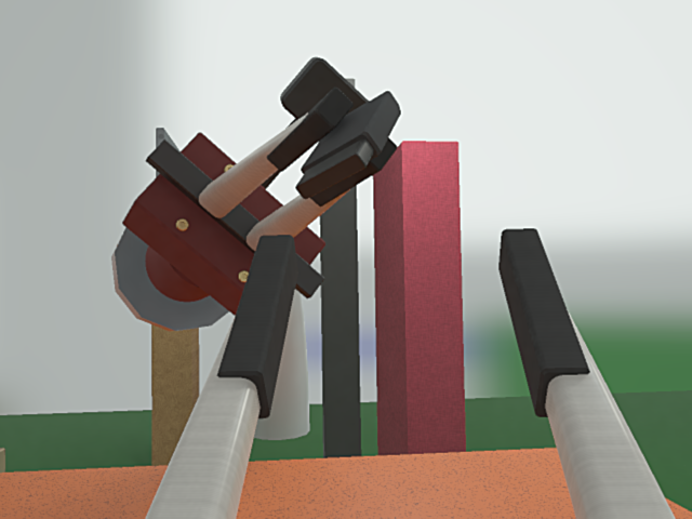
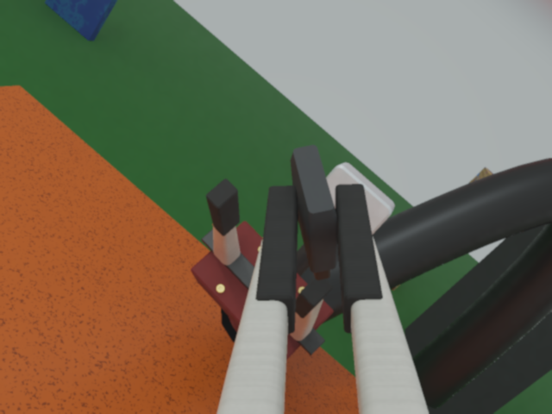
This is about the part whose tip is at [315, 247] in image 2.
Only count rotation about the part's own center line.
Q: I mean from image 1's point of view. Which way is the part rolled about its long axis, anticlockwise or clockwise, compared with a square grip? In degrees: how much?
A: 12.0° clockwise
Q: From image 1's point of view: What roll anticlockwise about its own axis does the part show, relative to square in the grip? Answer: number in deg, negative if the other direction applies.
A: -12.0
